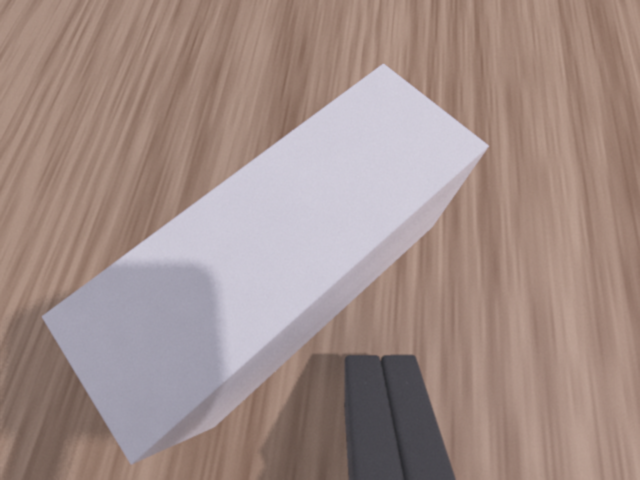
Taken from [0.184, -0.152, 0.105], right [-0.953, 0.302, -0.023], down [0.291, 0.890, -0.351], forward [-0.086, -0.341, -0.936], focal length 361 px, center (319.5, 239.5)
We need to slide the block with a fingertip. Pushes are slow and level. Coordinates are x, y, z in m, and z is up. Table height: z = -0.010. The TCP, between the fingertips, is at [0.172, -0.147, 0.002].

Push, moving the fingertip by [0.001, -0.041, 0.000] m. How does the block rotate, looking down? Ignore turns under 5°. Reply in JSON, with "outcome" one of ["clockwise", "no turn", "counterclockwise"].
{"outcome": "counterclockwise"}
